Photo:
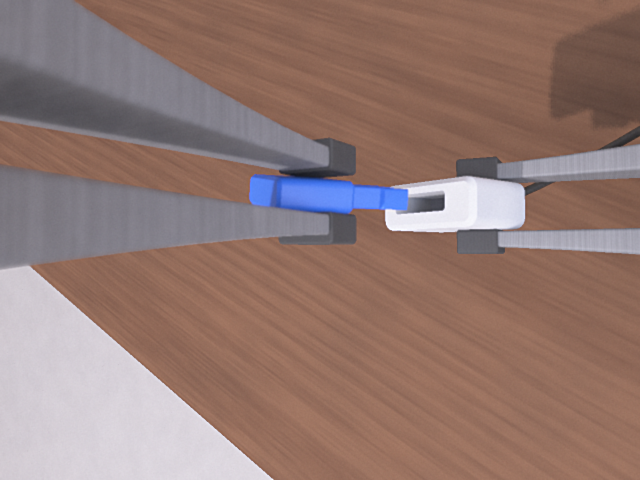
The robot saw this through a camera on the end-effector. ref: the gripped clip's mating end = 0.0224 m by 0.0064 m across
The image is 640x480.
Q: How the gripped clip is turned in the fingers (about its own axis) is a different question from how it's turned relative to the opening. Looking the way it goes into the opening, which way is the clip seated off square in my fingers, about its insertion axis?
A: Clockwise

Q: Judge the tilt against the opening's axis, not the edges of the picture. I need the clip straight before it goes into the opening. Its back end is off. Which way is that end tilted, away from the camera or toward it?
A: Away from the camera.

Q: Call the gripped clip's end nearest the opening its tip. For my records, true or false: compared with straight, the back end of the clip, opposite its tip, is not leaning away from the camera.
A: False

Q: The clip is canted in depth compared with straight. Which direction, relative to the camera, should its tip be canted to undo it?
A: Away from the camera

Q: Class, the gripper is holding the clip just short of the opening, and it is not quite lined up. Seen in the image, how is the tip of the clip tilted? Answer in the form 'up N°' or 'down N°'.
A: up 2.2°

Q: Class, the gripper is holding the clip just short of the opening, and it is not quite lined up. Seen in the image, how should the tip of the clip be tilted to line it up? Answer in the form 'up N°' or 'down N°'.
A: down 2.2°

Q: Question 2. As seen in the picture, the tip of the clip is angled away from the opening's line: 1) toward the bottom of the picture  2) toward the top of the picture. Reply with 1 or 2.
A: 2

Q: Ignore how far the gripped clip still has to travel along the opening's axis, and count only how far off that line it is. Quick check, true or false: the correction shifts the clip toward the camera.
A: False

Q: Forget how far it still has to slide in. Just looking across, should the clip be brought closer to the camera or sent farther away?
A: farther away

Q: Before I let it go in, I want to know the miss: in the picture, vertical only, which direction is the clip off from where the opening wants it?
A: Up

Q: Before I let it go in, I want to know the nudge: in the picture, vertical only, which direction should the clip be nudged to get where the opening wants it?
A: Down

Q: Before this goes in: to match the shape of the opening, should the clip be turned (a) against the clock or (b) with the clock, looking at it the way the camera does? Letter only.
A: a

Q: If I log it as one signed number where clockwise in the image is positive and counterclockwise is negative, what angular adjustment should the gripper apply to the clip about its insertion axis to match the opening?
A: -9.8°

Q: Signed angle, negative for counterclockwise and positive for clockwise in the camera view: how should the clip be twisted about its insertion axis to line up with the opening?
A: -9.8°
